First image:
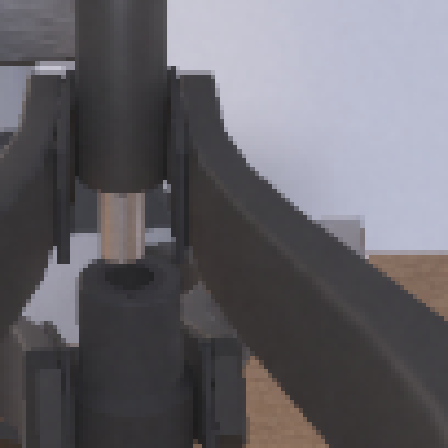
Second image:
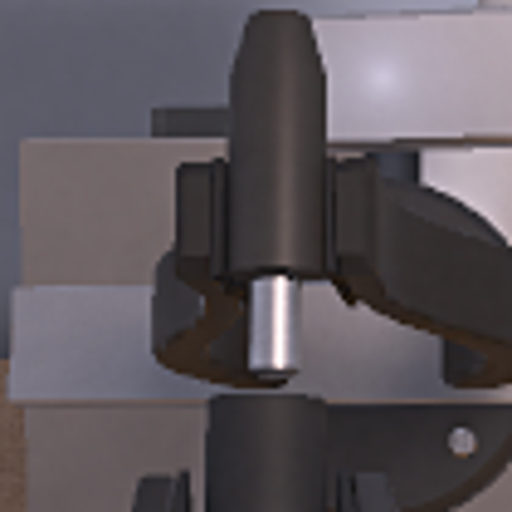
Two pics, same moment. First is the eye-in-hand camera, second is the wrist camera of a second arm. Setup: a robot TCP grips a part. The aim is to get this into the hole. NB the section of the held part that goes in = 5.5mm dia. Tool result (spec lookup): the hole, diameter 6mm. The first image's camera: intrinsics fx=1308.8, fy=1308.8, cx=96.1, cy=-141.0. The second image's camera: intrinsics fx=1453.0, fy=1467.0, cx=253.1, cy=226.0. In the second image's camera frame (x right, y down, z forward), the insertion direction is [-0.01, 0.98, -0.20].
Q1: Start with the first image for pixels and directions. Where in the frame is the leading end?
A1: (121, 257)

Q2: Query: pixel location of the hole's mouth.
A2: (130, 277)

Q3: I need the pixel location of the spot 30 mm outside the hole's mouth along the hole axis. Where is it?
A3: (129, 43)

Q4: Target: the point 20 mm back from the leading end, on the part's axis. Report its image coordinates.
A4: (121, 103)

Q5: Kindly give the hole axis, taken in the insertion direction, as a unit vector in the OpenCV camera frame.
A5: [0.01, 0.98, 0.20]

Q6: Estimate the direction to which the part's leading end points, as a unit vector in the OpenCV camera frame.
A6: [0.01, 0.98, 0.20]

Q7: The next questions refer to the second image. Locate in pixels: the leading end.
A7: (274, 377)

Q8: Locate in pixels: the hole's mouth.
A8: (266, 398)

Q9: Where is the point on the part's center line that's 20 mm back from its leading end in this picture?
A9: (276, 194)

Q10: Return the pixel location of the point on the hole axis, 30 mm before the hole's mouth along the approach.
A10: (269, 127)

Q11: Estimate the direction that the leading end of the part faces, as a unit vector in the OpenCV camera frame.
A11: [-0.01, 0.98, -0.20]

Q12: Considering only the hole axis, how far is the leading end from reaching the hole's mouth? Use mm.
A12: 2.2 mm

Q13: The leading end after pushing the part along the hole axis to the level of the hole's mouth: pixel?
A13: (274, 397)

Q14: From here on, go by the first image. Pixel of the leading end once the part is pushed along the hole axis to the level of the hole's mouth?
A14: (121, 273)

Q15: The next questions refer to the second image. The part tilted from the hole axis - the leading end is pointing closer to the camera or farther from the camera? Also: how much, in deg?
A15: 0 degrees
